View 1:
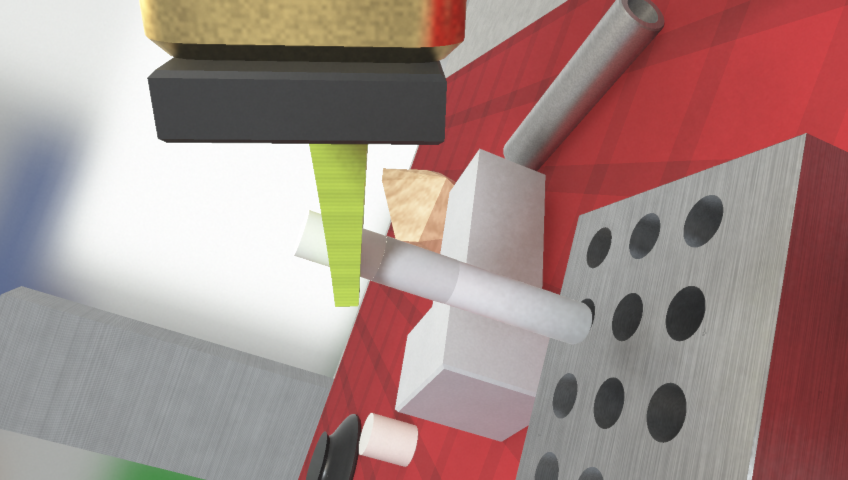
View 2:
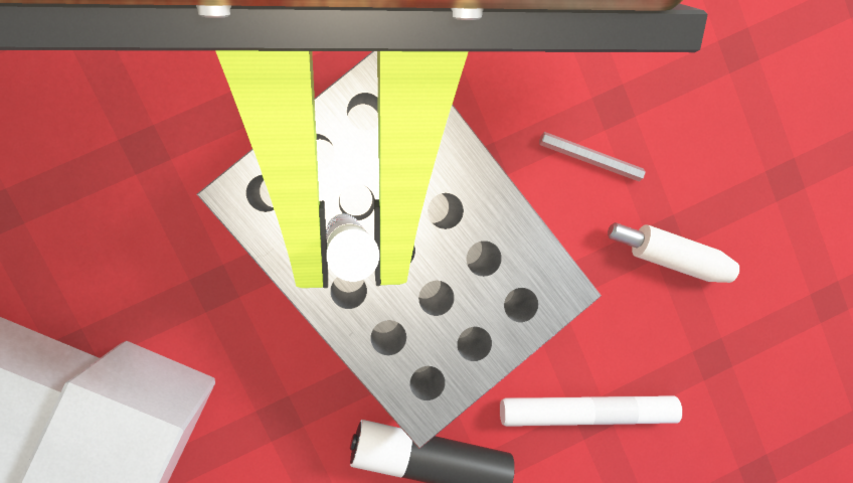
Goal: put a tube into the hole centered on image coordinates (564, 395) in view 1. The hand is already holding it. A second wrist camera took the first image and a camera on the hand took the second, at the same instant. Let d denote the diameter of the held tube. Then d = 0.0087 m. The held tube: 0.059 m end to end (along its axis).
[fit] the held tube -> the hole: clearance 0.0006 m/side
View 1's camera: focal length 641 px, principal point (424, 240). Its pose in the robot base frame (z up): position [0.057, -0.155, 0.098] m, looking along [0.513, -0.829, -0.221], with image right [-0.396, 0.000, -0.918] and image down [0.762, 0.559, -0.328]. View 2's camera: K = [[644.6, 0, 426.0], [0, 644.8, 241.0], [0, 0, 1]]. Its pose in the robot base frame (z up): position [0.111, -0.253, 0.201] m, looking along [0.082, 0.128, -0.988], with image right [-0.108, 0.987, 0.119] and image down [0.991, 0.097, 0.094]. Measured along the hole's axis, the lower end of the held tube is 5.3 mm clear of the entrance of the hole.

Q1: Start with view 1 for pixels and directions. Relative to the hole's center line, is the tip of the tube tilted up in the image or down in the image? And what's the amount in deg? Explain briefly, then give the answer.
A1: Tip at (580, 324)
50 mm back along its center line: (347, 247)
If it were straight, that would be at (347, 243)
The difference has a component of 4.2 px down in the image
At about 5.44 px/mm, that's 4.2 / 5.44 = 0.8 mm
Its back end leans asin(0.8 / 50) = 1° that way, so its tip points up in the image
Answer: Up, 1 deg
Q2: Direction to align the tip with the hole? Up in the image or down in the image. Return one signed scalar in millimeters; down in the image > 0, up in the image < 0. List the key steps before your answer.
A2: Tip at (580, 324), hole at (564, 395)
Gap along the axis ≈ 5.3 mm
Pushed straight in, it lands at (603, 332)
Its miss has a component of 71.9 px up in the image
Scale that way ≈ 4.82 px/mm
Offset = 71.9 / 4.82 = 14.9 mm
Answer: 14.9
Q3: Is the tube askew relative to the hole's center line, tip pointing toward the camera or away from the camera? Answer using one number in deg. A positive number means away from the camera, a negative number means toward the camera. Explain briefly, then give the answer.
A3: Tip at (580, 324)
50 mm back along its center line: (347, 247)
If it were straight, that would be at (347, 243)
The difference has a component of 1.2 px toward the camera
At about 0.7 px/mm, that's 1.2 / 0.7 = 1.7 mm
Its back end leans asin(1.7 / 50) = 2° that way, so its tip points away from the camera
Answer: 2
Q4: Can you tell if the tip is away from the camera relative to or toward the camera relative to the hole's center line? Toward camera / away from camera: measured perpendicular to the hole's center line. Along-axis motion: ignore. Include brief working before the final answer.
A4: Tip at (580, 324), hole at (564, 395)
Gap along the axis ≈ 5.3 mm
Pushed straight in, it lands at (603, 332)
Its miss has a component of 19.1 px toward the camera
Scale that way ≈ 2.45 px/mm
Offset = 19.1 / 2.45 = 7.8 mm
Answer: Toward
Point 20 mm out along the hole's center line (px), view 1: (480, 368)
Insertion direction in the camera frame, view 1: [0.92, 0.33, 0.22]
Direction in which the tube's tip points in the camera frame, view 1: [0.91, 0.31, 0.25]
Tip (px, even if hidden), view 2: (343, 230)
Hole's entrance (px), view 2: (348, 291)
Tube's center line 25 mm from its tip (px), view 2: (346, 238)
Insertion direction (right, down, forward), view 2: [-0.12, -0.09, 0.99]
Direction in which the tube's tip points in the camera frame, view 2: [-0.16, -0.09, 0.98]
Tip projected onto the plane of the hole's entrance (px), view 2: (343, 228)
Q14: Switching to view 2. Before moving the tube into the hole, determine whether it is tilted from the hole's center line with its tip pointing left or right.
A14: Left
